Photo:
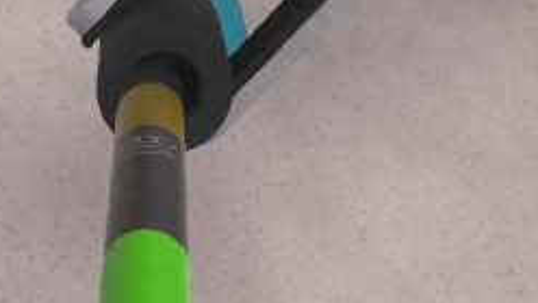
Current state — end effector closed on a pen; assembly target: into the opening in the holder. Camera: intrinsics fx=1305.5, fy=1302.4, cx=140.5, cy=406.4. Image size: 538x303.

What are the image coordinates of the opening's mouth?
[164, 89]
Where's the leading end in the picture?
[150, 92]
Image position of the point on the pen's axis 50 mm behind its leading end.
[147, 217]
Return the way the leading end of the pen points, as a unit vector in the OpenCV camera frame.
[0.02, -0.52, 0.85]
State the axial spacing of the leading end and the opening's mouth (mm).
2.6 mm
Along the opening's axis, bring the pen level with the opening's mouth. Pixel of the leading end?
[150, 87]
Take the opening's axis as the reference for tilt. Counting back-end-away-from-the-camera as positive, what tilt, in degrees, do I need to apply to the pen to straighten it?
-2 degrees
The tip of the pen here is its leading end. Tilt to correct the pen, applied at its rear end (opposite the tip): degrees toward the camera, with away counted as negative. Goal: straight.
2°
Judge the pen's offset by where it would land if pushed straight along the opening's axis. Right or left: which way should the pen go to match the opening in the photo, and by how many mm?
Right, 2.3 mm
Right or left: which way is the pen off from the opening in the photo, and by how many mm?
Left, 2.3 mm
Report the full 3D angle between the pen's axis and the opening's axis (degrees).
2°
